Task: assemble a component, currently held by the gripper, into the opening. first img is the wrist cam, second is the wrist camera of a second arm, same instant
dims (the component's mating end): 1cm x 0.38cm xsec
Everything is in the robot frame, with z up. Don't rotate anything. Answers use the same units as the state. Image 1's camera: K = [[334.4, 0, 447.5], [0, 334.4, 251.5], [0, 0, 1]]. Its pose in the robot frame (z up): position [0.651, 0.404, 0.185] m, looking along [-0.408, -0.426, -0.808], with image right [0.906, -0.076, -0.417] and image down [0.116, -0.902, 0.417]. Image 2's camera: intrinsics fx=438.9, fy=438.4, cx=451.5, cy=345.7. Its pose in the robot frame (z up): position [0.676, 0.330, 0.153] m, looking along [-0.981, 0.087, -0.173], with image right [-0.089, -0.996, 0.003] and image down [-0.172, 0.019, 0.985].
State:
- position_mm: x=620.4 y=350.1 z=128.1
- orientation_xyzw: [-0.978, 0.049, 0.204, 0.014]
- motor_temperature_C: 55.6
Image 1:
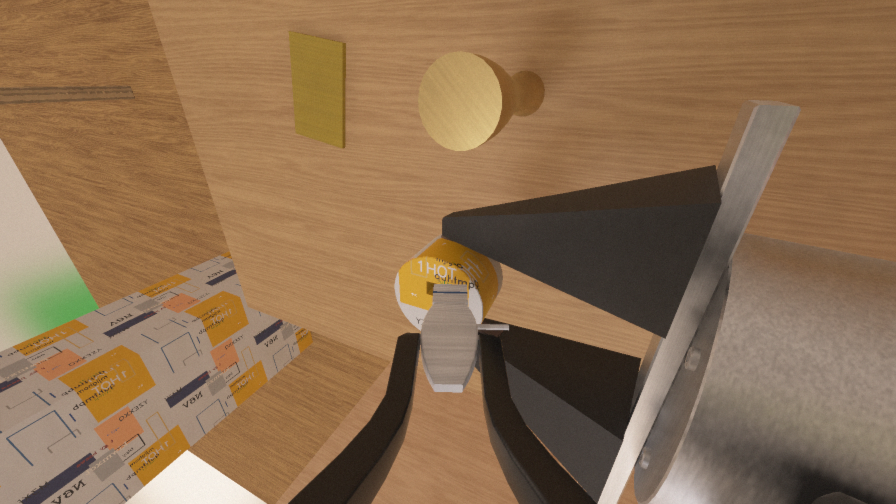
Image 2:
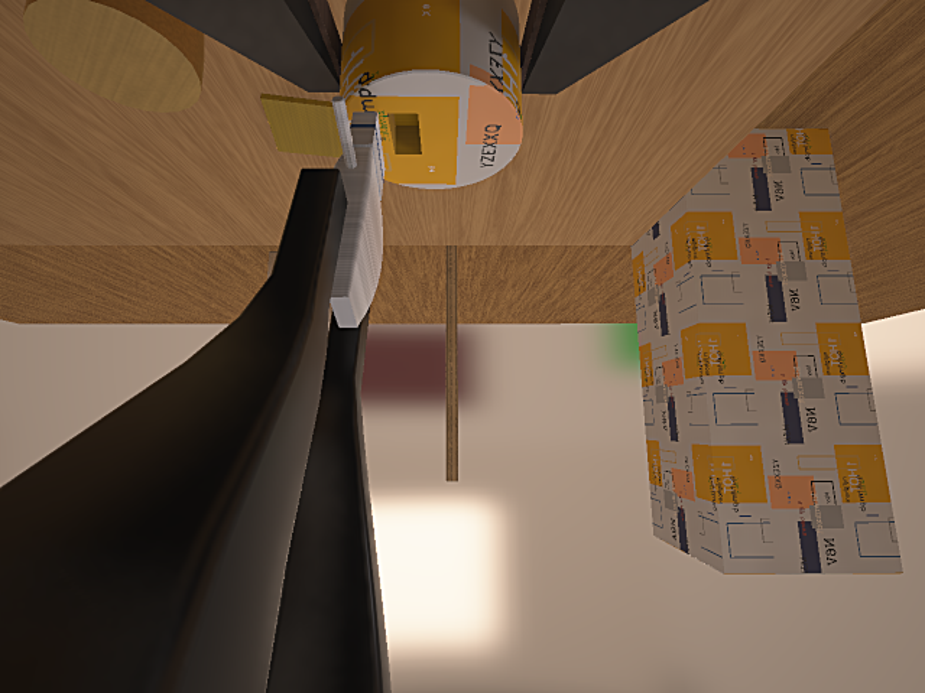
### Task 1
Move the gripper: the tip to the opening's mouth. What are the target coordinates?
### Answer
x=614.7 y=345.2 z=123.4
